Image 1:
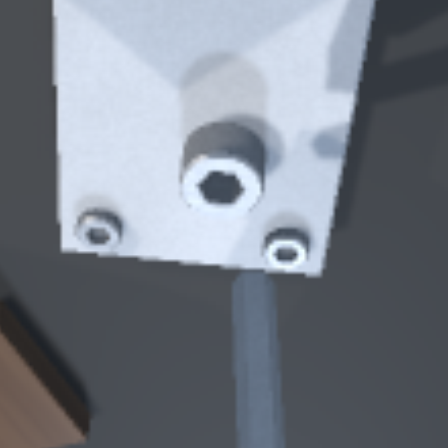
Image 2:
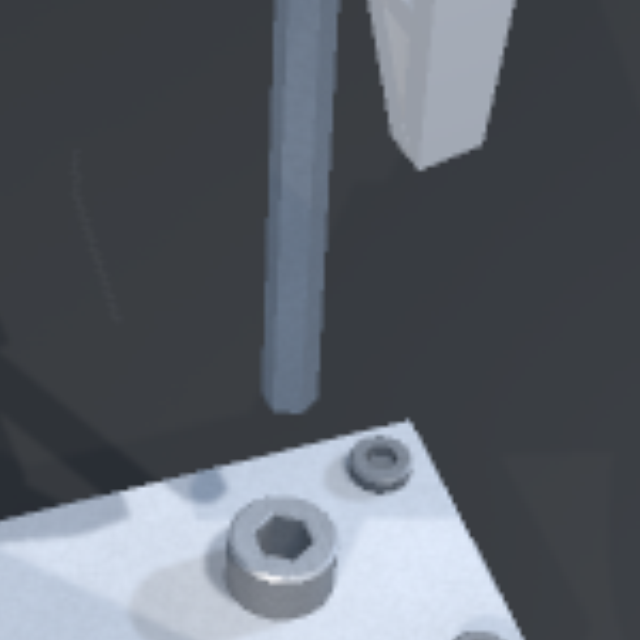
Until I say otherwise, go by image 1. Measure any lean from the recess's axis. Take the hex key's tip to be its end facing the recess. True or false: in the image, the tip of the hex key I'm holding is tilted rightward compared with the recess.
False
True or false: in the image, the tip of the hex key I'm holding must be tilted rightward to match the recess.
True
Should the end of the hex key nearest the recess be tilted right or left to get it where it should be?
right
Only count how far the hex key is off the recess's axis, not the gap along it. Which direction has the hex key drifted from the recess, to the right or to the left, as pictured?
It has drifted to the right.
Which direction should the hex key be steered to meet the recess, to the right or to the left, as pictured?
It should be steered to the left.
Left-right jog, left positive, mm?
5 mm
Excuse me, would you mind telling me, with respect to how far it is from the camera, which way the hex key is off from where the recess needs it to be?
Too far from the camera
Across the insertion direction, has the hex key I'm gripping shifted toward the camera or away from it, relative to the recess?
It has shifted away from the camera.
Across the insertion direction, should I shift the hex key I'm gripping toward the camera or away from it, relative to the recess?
I should shift it toward the camera.
